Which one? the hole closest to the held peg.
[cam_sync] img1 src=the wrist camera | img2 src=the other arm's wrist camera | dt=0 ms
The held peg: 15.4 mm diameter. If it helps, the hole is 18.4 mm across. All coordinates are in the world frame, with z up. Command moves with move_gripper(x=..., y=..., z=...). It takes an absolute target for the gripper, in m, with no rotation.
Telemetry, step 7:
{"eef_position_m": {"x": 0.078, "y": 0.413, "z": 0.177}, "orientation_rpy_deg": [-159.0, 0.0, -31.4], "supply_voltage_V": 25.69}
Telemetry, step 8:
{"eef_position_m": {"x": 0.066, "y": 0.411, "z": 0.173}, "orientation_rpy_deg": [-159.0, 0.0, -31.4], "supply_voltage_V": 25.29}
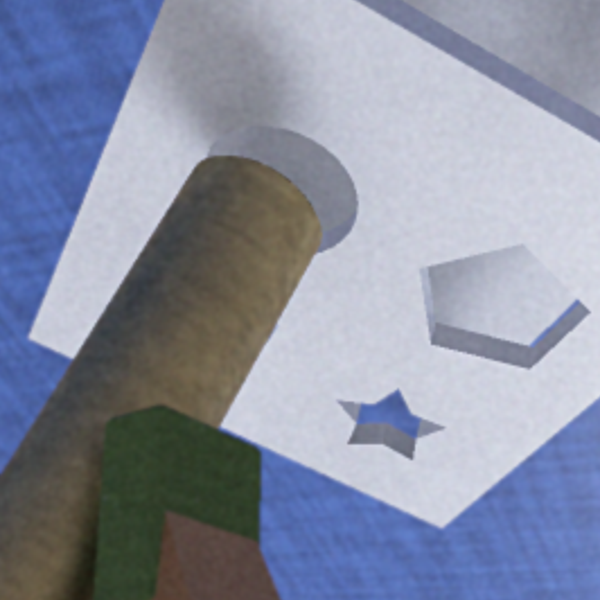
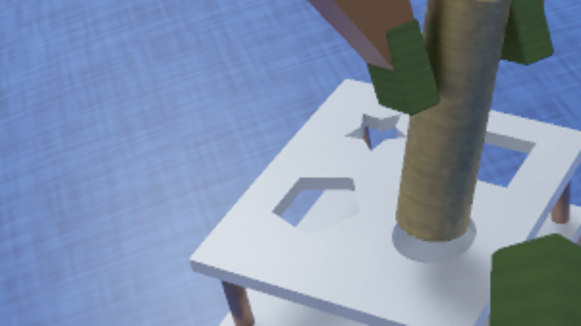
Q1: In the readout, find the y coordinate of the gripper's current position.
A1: 0.411 m
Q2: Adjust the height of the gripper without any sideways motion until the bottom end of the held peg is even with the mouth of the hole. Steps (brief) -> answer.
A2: Now at {"x": 0.066, "y": 0.411, "z": 0.173}
Move by {"x": 0.000, "y": 0.000, "z": -0.007}
x: 0.066 + 0.000 = 0.066
y: 0.411 + 0.000 = 0.411
z: 0.173 - 0.007 = 0.166
So: move_gripper(x=0.066, y=0.411, z=0.166)
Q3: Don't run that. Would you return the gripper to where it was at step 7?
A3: move_gripper(x=0.078, y=0.413, z=0.177)
